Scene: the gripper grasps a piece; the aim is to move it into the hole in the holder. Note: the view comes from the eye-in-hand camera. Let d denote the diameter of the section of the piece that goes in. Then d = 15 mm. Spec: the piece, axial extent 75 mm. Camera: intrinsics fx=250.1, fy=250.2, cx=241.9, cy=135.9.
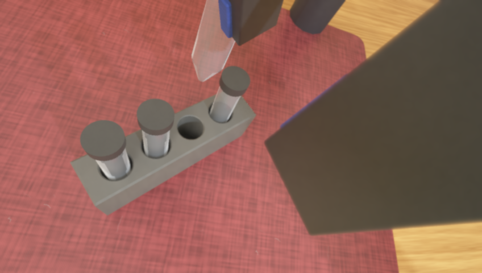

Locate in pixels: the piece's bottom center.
[201, 78]

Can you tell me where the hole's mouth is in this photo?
[190, 127]

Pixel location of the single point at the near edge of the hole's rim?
[187, 138]

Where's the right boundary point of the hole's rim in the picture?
[203, 130]

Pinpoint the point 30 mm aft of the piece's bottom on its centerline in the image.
[218, 30]

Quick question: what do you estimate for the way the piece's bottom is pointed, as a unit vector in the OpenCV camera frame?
[-0.36, 0.43, 0.83]

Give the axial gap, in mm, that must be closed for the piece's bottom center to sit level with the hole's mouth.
58 mm

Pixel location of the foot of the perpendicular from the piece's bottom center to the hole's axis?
[204, 76]

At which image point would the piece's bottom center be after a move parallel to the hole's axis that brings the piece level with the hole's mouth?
[188, 128]

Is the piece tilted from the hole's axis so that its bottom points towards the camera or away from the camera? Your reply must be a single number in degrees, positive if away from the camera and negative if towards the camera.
-3.1

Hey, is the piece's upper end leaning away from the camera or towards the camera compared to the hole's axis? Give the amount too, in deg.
away, 3.1°

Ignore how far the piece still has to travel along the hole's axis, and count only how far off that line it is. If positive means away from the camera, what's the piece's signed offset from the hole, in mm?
-1 mm

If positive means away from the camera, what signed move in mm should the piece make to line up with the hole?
+1 mm
